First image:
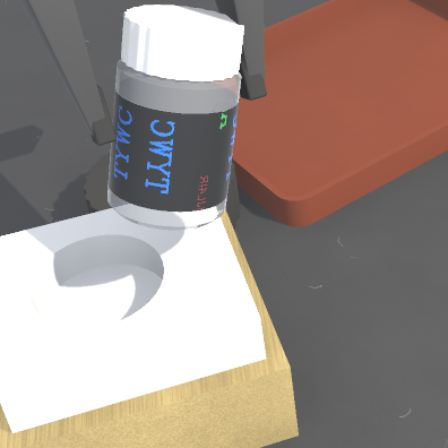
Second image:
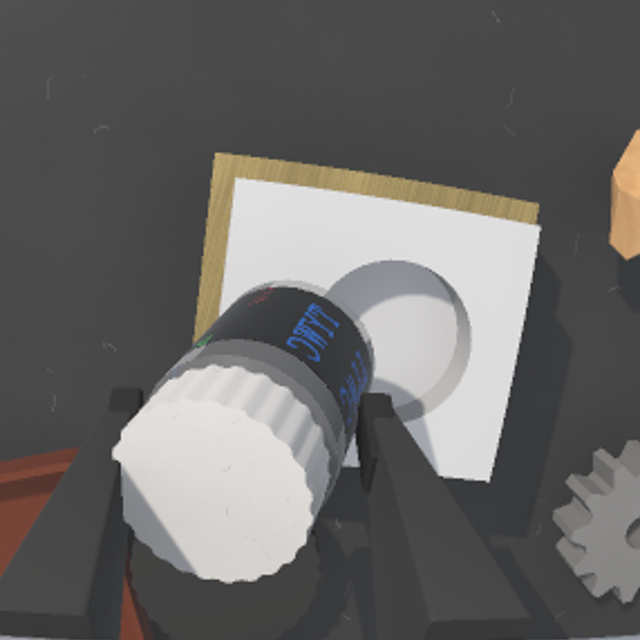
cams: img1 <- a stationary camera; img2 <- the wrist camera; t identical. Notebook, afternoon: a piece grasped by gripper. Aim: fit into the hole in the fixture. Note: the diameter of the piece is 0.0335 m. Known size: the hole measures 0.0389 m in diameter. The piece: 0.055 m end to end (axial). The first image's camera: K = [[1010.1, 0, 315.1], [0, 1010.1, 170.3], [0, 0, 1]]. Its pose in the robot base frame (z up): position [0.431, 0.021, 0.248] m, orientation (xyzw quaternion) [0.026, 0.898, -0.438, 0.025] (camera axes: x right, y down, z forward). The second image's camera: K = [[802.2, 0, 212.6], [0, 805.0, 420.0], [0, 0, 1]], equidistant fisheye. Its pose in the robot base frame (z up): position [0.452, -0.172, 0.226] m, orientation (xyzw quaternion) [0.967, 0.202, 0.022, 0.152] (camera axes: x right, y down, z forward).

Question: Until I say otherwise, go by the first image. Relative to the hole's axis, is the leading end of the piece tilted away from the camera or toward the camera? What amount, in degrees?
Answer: toward, 13°
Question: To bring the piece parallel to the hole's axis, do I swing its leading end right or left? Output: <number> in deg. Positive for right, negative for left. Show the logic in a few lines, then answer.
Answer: Leading end at [166, 207]
50 mm back along its center line: [183, 37]
If it were straight, that would be at [135, 57]
The difference has a component of 53.7 px right
At about 3.85 px/mm, that's 53.7 / 3.85 = 13.9 mm
Its tail end leans asin(13.9 / 50) = 16° that way, so its leading end points left
=> +16
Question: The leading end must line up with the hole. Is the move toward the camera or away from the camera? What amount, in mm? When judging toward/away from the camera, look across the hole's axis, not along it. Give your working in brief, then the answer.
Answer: The first image: leading end at [166, 207], hole at [97, 279]
The second image: leading end at [295, 355], hole at [391, 343]
Let g be the gap along the axis, d the offset away from the first image's camera, and s the offset to the right in the first image
s ≈ 23.7 mm
In the first image it looks 14.2 mm out along the axis: 0.75 g + 0.66 d - 0.04 s = 14.2
In the second image it looks -16.0 mm across the axis (right is positive): -0.8 d - 0.61 s = -16.0
Solving: g = 18.5 mm, d = 1.9 mm
=> toward, 1.9 mm
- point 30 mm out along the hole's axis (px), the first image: [75, 199]
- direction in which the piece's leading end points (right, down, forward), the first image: [-0.14, 0.92, 0.36]
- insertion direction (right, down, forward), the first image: [0.07, 0.79, 0.62]
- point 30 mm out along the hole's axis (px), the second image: [421, 376]
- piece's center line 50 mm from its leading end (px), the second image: [218, 479]
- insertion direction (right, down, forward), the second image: [0.02, -0.30, 0.95]
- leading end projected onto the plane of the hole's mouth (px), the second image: [289, 337]
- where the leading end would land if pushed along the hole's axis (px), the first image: [176, 254]
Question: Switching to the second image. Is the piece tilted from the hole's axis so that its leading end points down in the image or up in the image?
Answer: up
